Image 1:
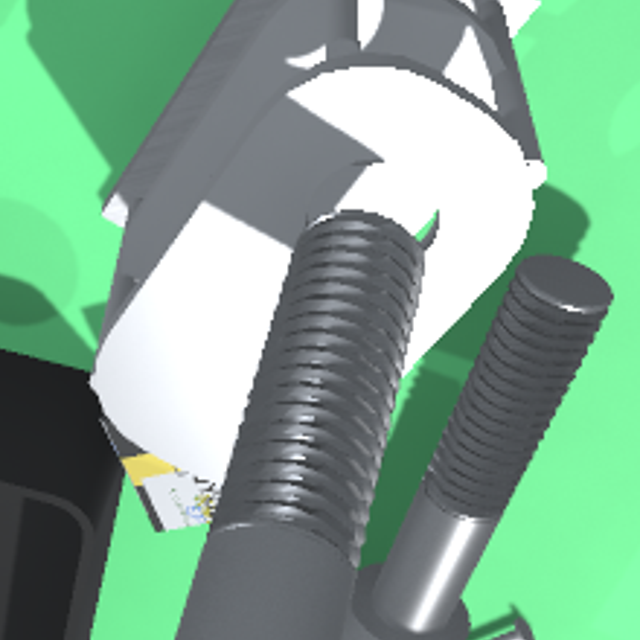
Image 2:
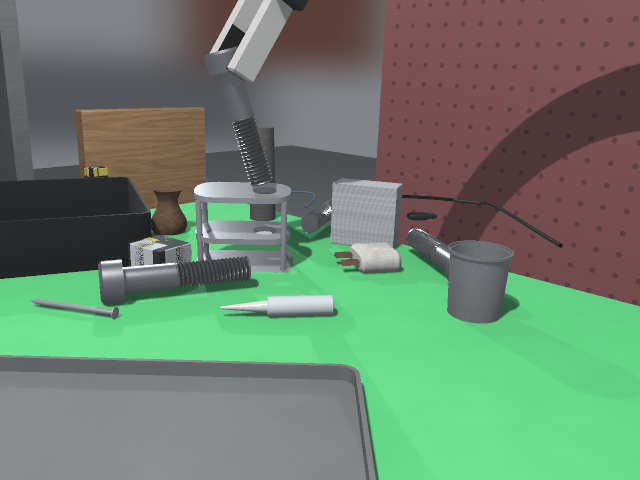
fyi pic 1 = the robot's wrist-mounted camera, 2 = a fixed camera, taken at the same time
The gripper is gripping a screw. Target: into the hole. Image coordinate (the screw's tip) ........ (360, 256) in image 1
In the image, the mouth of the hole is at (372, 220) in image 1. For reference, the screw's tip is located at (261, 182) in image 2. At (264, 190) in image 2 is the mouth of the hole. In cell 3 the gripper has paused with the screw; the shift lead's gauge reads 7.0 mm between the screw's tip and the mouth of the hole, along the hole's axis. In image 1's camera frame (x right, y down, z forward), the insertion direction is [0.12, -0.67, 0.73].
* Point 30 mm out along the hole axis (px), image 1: (378, 334)
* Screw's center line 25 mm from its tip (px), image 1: (326, 381)
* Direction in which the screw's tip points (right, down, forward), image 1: [0.28, -0.79, 0.54]
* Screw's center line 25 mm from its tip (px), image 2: (253, 154)
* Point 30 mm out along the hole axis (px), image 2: (265, 156)
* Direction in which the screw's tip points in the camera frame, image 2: [0.24, 0.91, 0.34]
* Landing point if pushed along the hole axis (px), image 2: (261, 190)
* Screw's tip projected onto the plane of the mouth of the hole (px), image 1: (359, 232)
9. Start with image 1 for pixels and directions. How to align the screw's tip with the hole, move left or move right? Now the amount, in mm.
2 mm right
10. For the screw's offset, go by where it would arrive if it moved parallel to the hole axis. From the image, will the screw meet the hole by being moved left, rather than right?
No
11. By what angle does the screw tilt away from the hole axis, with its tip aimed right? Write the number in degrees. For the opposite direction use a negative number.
11.9
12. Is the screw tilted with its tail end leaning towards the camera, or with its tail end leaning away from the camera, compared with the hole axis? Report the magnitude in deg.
11.4° away
